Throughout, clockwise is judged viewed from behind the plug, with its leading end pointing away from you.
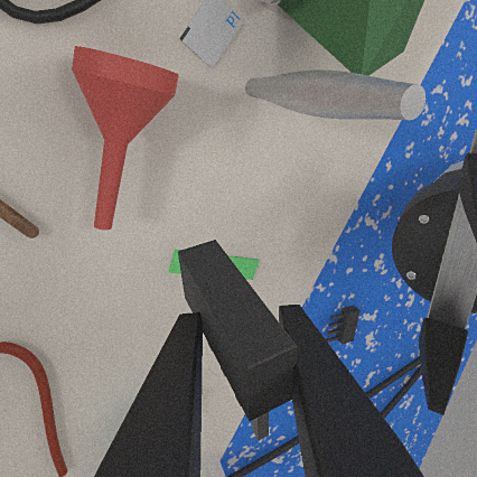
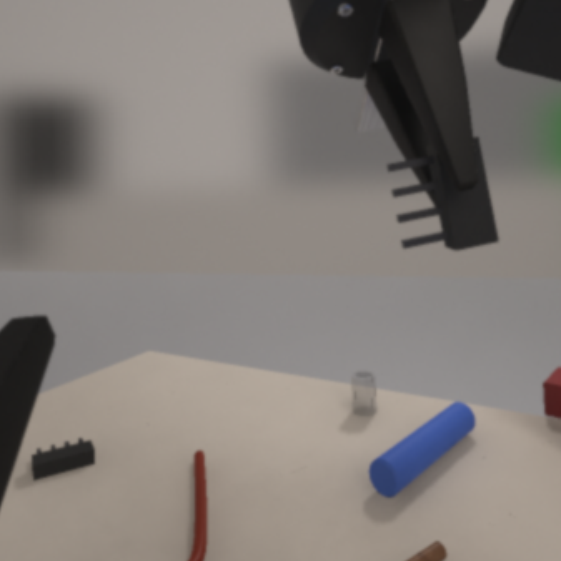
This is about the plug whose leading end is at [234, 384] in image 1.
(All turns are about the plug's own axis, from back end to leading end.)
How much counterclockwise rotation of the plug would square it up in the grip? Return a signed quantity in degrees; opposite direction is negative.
-23
